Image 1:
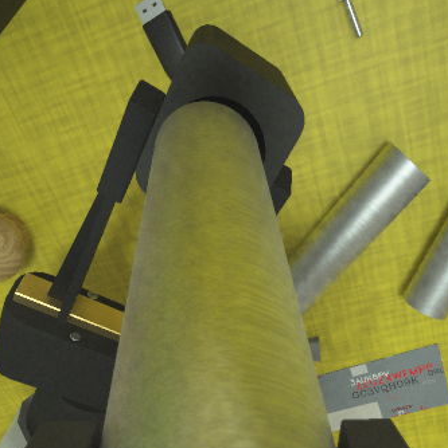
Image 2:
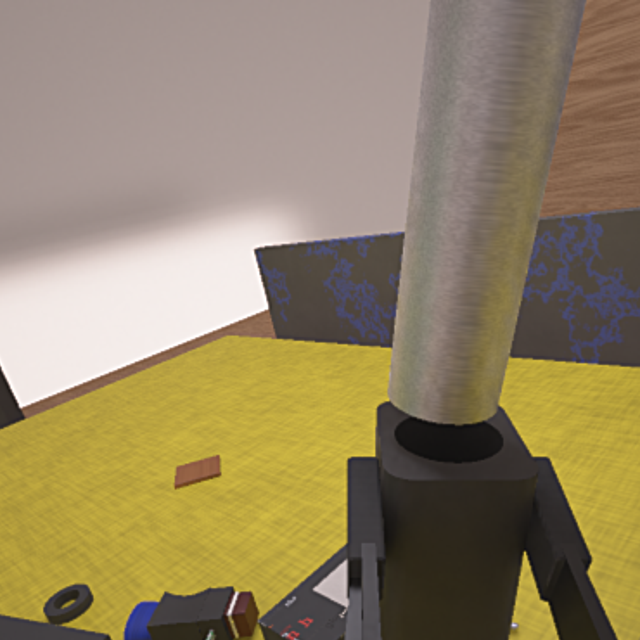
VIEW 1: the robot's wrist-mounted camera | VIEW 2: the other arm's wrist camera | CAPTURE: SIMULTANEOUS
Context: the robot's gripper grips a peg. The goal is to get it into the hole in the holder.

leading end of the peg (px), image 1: (207,158)
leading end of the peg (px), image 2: (442,397)
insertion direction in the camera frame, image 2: [0.00, 0.90, 0.43]
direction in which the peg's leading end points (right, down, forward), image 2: [-0.06, 0.88, 0.47]
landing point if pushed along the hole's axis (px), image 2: (438,435)
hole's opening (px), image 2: (448,435)
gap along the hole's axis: 12 mm

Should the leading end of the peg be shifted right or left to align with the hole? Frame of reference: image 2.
right

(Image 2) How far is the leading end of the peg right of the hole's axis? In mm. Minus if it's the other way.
-3
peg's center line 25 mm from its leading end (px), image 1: (209,192)

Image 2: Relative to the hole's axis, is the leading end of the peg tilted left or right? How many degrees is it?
left, 4 degrees

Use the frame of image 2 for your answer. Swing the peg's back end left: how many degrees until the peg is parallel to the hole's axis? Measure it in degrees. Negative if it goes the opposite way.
4

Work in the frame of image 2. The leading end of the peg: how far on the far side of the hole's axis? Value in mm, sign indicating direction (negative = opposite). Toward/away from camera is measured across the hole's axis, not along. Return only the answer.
-1

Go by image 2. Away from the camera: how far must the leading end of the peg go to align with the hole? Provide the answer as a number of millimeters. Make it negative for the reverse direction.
1
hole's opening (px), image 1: (216,151)
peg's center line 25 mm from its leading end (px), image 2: (455,311)
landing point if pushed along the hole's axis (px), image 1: (208,146)
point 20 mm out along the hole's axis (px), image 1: (215,170)

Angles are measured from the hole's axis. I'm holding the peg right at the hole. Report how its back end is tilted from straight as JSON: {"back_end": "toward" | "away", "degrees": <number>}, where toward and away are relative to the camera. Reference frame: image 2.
{"back_end": "toward", "degrees": 2}

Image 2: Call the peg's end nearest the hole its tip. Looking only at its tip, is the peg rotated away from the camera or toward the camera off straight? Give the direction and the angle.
Away from the camera, 2°
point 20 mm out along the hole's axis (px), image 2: (453,371)

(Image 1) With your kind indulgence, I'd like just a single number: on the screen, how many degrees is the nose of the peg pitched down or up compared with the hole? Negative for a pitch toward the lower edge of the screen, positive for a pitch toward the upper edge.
+4°

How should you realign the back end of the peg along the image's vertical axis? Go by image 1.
Tilt it up
